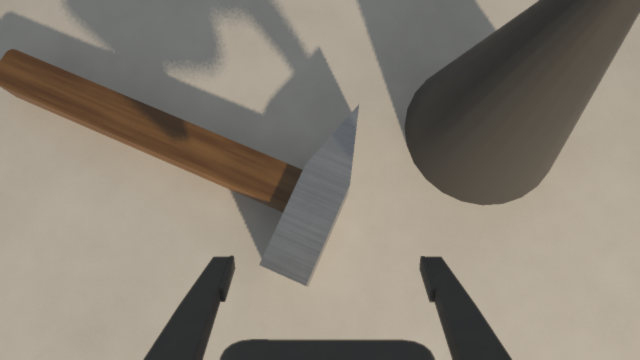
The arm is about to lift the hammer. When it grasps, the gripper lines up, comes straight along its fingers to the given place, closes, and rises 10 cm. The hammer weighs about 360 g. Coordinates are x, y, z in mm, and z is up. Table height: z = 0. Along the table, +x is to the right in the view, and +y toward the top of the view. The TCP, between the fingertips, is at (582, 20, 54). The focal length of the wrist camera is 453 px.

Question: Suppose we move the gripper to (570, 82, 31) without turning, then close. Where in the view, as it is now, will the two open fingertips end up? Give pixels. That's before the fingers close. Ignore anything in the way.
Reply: (224, 133) and (377, 133)

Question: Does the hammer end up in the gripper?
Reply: No

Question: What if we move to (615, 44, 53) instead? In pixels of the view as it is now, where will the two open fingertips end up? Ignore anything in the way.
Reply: (318, 202) and (497, 202)

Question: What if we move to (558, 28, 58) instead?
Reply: (173, 239) and (359, 239)

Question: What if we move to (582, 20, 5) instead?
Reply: (253, 268) and (400, 269)

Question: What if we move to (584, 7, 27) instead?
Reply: (248, 296) and (412, 296)
